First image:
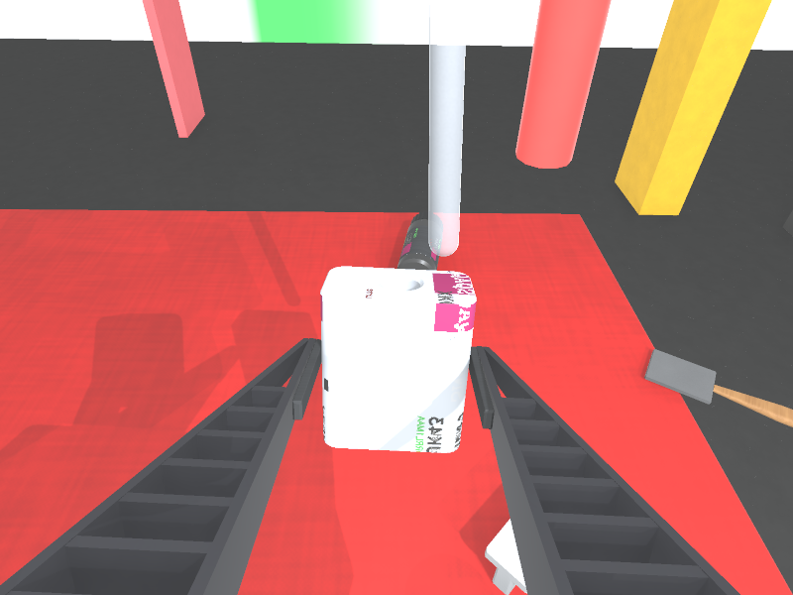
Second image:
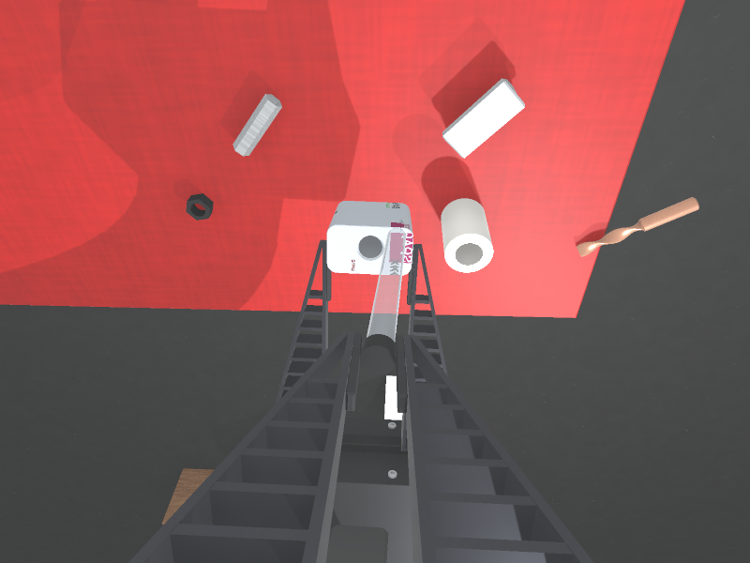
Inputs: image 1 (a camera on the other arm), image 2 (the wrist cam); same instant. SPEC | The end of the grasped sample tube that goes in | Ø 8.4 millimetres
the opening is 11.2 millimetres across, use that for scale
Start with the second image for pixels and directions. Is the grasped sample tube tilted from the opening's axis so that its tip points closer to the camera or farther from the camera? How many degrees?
closer, 5°

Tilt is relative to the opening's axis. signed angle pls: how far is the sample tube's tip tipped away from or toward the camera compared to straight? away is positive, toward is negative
-5°

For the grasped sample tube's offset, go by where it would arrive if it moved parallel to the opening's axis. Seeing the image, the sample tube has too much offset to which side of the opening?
The right

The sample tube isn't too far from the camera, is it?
No, it isn't.

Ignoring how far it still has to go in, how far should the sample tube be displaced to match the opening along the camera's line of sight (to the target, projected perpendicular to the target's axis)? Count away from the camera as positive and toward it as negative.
+9 mm

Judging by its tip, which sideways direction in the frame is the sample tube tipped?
Right
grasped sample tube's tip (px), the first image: (443, 254)
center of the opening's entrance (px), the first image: (400, 281)
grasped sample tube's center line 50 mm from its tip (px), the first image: (447, 60)
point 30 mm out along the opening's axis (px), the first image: (405, 169)
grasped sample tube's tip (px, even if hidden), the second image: (397, 233)
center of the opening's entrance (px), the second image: (370, 247)
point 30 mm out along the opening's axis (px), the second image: (367, 271)
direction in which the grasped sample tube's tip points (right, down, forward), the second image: [0.10, -0.46, 0.88]
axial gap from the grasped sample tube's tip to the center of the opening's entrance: 5 mm
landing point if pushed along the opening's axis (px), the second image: (397, 230)
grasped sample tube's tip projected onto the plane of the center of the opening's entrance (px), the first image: (442, 272)
